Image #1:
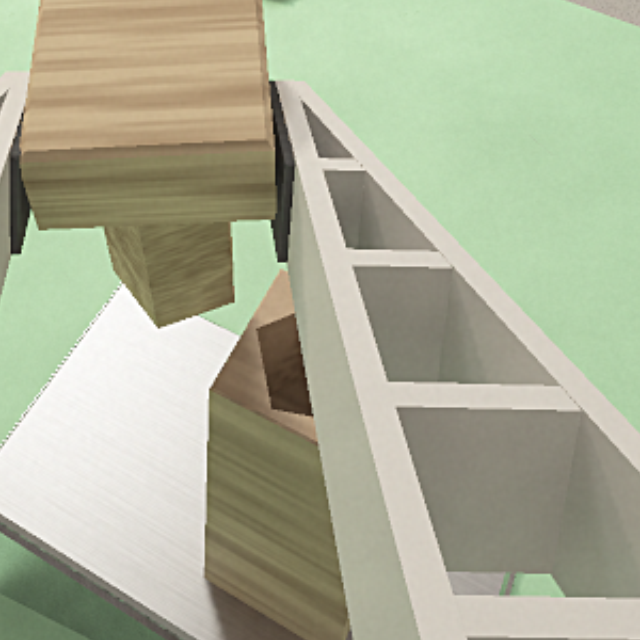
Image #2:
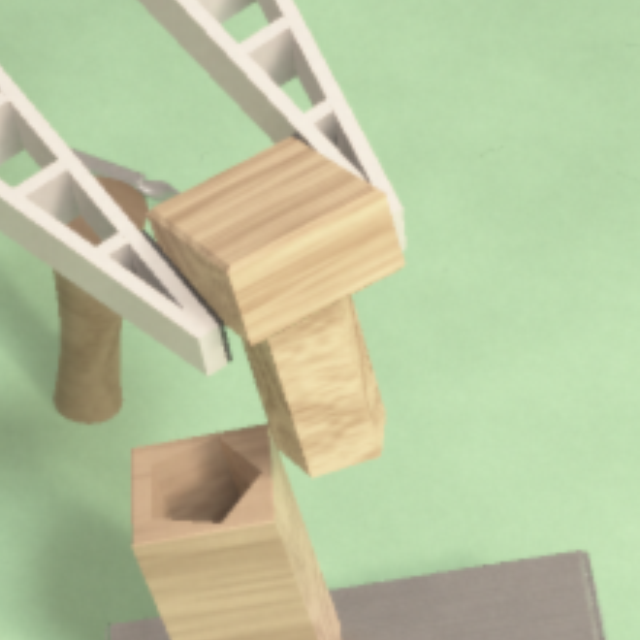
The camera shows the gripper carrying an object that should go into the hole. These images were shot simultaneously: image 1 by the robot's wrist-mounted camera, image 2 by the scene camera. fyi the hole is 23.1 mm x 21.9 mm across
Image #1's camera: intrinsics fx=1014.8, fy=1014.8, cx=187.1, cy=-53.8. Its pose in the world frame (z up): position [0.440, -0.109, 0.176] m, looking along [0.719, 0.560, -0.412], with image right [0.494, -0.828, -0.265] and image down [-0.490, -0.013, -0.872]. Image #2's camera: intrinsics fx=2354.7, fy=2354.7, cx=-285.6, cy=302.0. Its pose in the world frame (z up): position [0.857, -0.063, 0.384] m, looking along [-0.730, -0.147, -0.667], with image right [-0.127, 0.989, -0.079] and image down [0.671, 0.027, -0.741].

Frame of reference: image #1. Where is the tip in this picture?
[179, 267]

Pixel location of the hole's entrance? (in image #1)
[323, 361]

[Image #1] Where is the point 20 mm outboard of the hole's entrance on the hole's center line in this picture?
[334, 281]

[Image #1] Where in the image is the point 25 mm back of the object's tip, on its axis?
[166, 182]

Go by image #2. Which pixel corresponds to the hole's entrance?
[200, 482]

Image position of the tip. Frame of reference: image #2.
[334, 440]

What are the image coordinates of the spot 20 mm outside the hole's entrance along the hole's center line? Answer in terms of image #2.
[173, 412]

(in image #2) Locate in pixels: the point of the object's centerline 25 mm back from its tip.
[302, 333]

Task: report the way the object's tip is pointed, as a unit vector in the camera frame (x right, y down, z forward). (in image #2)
[0.36, 0.81, 0.46]

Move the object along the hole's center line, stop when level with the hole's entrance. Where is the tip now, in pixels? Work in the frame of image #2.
[341, 460]

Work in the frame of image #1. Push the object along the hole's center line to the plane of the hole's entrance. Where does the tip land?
[179, 288]

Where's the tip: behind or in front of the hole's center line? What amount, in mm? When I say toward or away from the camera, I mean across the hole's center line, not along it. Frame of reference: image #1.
11 mm behind

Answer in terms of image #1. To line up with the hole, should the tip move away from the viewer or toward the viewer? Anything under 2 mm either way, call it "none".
toward

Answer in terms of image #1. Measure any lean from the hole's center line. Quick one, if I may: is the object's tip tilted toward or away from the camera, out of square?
Away

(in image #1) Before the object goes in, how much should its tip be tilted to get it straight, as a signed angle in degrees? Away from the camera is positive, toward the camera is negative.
-9°

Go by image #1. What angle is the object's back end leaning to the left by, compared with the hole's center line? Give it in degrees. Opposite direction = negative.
3

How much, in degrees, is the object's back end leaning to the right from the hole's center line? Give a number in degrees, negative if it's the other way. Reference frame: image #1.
-3

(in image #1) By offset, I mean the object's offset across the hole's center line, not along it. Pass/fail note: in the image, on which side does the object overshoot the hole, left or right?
Left

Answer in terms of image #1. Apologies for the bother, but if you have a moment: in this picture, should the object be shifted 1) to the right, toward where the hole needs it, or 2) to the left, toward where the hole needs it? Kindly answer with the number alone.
1
